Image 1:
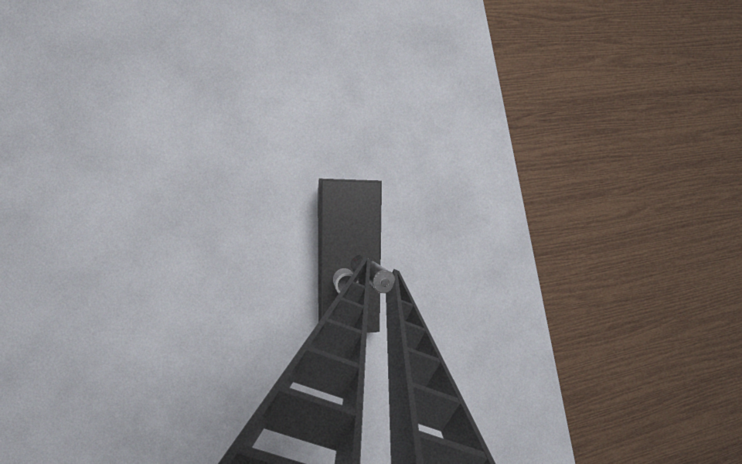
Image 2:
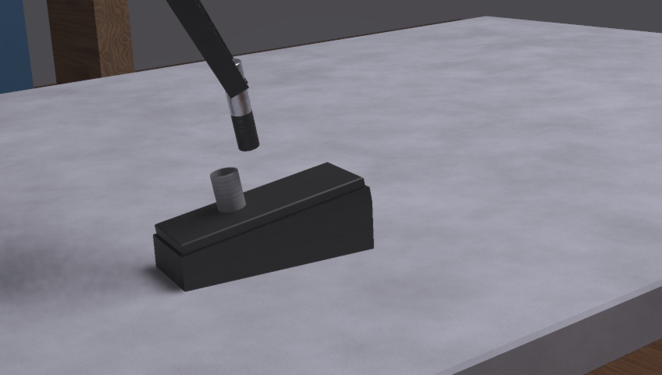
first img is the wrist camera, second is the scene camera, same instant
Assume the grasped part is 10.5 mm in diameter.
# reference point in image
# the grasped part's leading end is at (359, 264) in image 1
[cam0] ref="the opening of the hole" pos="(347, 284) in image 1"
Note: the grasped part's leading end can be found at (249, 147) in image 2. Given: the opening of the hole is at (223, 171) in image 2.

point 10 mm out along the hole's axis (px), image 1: (349, 288)
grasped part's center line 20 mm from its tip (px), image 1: (369, 271)
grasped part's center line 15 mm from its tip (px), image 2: (242, 118)
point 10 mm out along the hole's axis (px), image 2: (219, 152)
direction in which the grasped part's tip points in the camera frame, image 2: [0.17, 0.88, 0.44]
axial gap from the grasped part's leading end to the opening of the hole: 10 mm
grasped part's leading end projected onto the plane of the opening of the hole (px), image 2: (253, 165)
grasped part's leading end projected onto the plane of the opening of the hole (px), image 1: (357, 261)
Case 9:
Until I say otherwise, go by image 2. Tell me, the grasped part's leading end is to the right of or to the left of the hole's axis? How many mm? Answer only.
15 mm right
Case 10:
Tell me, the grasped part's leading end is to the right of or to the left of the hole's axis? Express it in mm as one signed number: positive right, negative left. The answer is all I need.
15
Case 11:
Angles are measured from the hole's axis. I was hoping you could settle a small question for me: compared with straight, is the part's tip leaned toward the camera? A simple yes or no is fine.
No
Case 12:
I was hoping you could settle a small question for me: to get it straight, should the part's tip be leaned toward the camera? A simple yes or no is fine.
Yes
